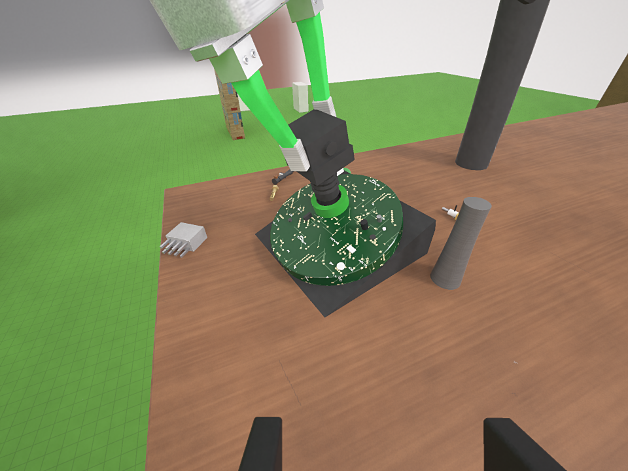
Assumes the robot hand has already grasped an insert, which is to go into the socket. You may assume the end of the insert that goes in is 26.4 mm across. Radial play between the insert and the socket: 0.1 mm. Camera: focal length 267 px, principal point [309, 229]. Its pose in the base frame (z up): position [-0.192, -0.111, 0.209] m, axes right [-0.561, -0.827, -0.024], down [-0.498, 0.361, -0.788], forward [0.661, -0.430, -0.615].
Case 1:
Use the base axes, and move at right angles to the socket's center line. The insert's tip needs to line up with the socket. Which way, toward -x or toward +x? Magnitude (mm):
+x, 3.2 mm
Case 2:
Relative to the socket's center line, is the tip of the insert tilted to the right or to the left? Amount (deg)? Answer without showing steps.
left, 4°
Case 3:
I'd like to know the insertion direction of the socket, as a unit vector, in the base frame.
[0.00, -0.33, -0.94]
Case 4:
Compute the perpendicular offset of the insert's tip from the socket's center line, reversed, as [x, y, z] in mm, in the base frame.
[3.2, -1.7, 0.6]
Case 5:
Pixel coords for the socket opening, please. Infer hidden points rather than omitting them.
[328, 196]
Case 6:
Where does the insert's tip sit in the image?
[327, 193]
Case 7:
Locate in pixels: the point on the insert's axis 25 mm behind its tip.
[322, 175]
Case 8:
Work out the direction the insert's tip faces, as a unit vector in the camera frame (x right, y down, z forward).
[0.23, 0.63, 0.74]
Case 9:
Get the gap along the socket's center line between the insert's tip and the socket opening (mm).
8.0 mm
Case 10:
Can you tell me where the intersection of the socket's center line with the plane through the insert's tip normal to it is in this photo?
[326, 191]
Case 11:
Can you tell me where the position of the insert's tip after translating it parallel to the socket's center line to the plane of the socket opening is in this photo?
[329, 198]
